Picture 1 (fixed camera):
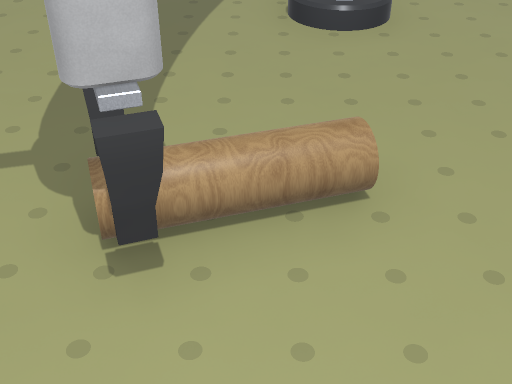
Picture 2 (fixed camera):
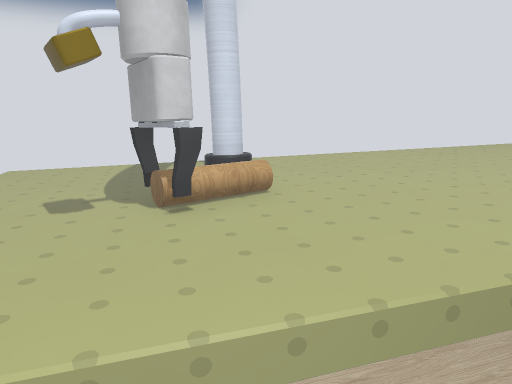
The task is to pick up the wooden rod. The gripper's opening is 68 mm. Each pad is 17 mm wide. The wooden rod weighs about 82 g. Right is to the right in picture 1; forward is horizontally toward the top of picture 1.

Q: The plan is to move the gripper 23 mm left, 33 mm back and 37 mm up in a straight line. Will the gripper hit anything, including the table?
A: No.
